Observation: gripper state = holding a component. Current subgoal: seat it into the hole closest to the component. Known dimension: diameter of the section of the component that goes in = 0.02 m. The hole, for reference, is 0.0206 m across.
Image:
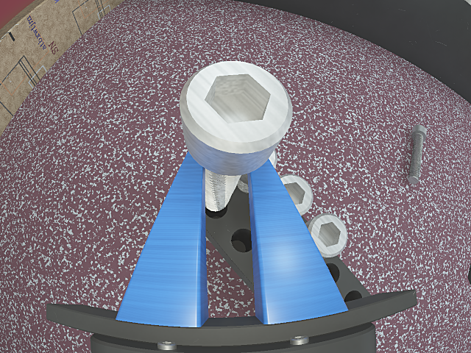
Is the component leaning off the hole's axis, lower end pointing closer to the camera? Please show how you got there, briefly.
If it were straight, the component would be seen about 18° from end-on
It's seen about 12° from end-on
Its back end leans 18 - 12 = 6° closer to the camera, so its lower end points farther from the camera
Answer: no

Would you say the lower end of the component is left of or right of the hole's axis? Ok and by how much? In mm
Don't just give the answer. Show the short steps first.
Lower end at x=215, y=199, hole at x=215, y=207
Gap along the axis ≈ 21.8 mm
Pushed straight in, it lands at x=215, y=207
Its miss has a component of 0.0 px right
Scale that way ≈ 1.15 px/mm
Offset = 0.0 / 1.15 = 0.0 mm
Answer: 0.0 mm

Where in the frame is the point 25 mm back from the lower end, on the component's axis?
x=216, y=191

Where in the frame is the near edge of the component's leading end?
x=215, y=210

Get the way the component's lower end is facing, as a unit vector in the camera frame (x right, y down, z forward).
[-0.13, 0.30, 0.94]
